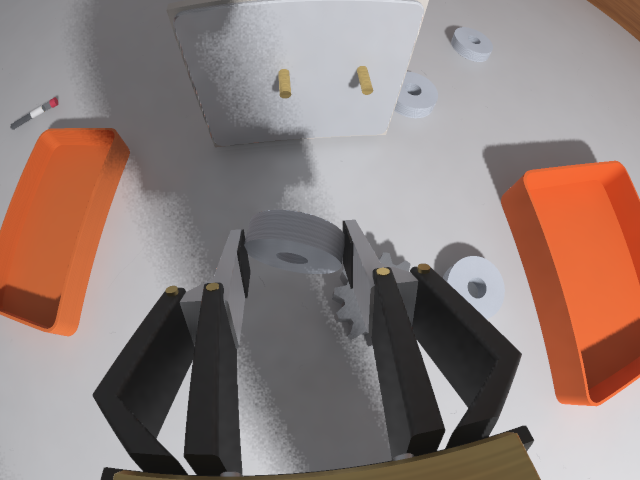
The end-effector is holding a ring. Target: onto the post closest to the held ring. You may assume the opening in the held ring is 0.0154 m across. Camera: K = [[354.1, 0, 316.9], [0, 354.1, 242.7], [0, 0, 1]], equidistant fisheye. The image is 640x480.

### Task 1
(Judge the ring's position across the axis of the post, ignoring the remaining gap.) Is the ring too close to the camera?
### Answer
No.
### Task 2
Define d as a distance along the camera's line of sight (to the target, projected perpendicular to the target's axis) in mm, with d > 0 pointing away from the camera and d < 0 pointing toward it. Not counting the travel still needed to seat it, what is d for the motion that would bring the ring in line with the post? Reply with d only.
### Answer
-1.7
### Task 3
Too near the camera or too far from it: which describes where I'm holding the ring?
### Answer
Too far from it.
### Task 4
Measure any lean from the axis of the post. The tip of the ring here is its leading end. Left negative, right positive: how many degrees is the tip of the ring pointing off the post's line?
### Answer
16°
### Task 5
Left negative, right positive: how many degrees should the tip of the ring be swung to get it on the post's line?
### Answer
-16°
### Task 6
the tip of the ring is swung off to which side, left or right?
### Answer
right
